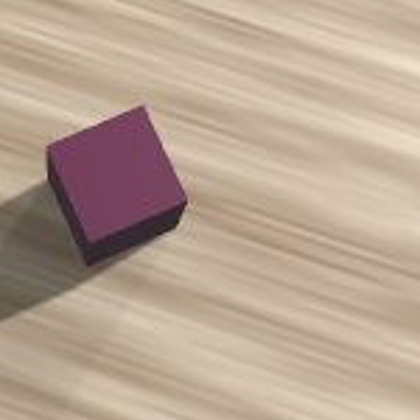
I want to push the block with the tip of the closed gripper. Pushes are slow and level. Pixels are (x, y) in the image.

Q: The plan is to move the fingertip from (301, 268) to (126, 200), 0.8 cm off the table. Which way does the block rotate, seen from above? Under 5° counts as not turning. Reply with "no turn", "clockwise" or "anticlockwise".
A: no turn
